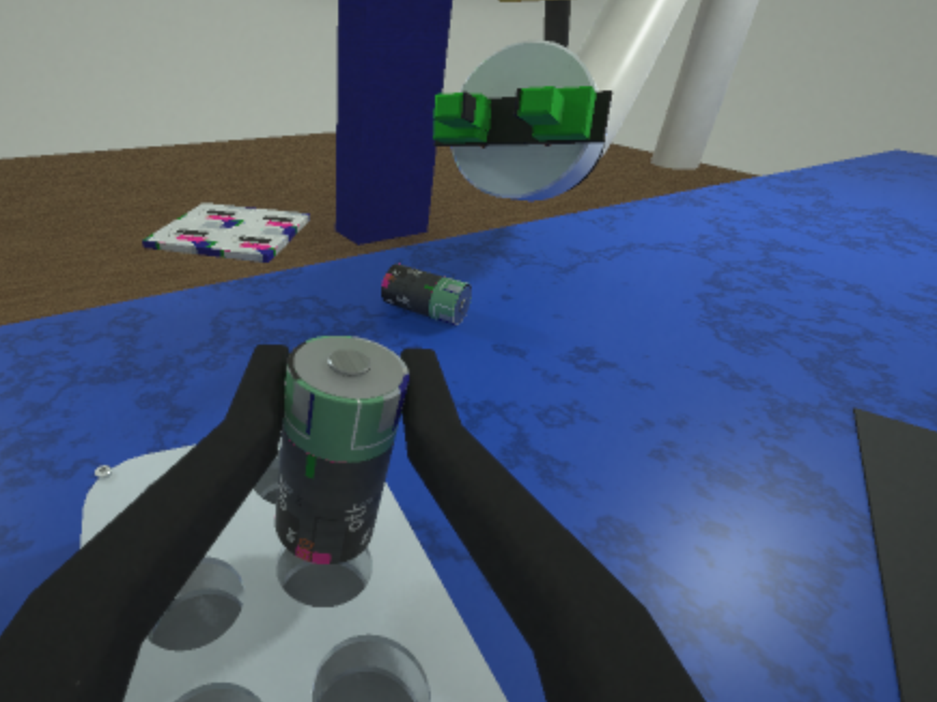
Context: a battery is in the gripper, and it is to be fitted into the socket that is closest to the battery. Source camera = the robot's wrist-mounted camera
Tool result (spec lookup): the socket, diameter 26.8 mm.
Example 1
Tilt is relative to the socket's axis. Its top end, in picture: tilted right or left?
right

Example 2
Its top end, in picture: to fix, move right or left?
left

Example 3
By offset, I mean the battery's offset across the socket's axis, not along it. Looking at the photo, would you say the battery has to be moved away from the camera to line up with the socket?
No

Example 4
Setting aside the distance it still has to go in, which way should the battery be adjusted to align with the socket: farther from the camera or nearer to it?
Nearer
